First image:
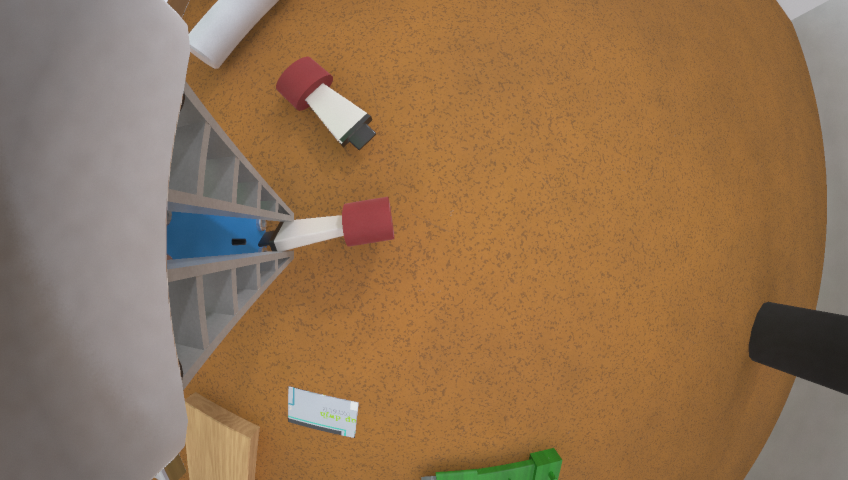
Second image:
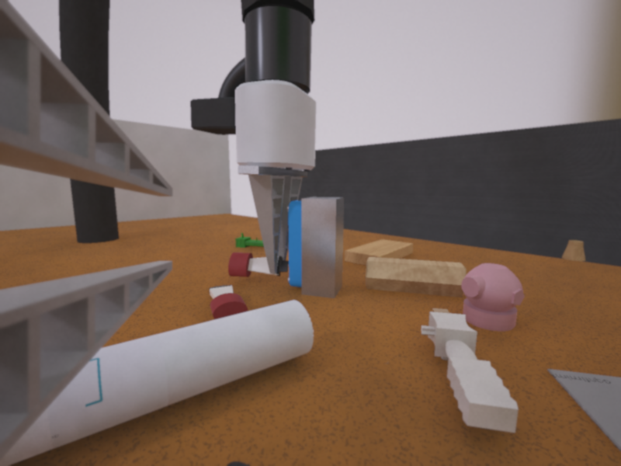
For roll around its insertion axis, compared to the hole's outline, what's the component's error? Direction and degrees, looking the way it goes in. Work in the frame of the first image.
Counterclockwise 30°
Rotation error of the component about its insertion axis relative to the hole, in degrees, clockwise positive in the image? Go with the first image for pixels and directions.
-30
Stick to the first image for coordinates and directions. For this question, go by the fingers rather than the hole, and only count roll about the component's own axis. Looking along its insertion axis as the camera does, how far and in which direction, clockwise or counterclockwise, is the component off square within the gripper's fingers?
It's 30° counterclockwise off square in the fingers.
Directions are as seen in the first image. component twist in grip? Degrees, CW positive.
-30°
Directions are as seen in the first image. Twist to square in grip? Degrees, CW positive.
+30°
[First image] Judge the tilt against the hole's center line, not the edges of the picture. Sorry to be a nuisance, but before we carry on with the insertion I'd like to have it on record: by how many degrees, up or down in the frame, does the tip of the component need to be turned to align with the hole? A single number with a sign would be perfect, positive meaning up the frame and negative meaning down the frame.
+5°
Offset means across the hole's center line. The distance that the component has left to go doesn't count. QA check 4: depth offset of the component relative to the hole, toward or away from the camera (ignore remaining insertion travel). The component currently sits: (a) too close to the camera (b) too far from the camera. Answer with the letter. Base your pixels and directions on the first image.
b
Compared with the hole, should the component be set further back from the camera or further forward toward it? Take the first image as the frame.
Further forward
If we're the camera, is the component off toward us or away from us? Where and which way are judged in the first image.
away from us
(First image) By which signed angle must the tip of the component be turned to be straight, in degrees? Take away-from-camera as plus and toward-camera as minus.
+2°
